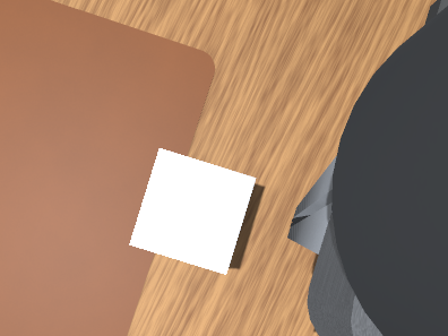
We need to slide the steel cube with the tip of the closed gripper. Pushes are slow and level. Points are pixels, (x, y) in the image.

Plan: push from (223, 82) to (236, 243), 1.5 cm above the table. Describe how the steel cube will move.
It slides, and turns clockwise by about 50° (seen from above).

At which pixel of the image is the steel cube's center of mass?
(190, 214)

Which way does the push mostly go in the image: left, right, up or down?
down
